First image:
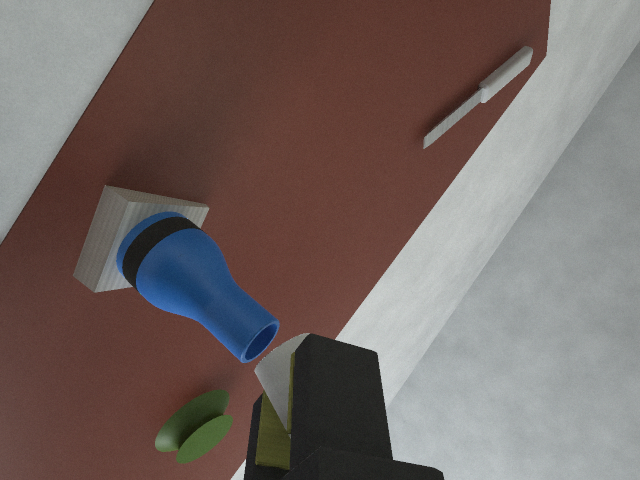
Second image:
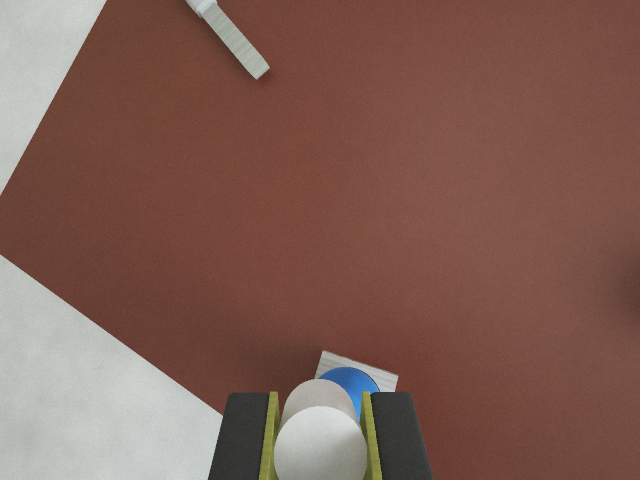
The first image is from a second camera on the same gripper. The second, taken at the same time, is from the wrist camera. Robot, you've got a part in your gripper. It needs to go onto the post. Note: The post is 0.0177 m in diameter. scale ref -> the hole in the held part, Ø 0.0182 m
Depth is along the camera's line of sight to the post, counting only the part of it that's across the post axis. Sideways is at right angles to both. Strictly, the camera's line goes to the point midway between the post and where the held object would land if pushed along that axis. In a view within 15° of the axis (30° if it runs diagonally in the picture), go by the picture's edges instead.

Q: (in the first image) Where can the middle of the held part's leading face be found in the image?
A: (283, 352)

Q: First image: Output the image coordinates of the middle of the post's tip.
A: (261, 341)

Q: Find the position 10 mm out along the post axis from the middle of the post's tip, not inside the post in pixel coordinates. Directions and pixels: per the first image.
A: (283, 361)

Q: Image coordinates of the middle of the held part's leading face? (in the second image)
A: (319, 415)

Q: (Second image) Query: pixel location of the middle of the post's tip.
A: (329, 417)

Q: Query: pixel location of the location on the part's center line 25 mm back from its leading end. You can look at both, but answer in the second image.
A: (320, 454)

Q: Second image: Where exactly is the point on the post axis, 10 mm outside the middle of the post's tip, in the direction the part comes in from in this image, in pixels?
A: (323, 421)

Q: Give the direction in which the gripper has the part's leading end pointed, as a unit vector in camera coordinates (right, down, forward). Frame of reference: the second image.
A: [0.00, 0.13, 0.99]

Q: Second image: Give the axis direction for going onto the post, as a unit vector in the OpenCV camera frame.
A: [0.19, 0.34, 0.92]

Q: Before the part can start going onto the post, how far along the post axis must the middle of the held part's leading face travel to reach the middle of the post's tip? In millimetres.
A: 8.3 mm

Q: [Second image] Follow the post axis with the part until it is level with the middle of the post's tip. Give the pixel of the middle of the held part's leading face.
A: (323, 413)

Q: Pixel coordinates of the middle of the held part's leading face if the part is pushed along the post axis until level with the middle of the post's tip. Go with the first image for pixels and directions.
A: (265, 336)

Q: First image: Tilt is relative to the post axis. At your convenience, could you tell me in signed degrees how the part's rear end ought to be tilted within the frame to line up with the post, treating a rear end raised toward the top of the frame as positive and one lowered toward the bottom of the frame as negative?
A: +17°
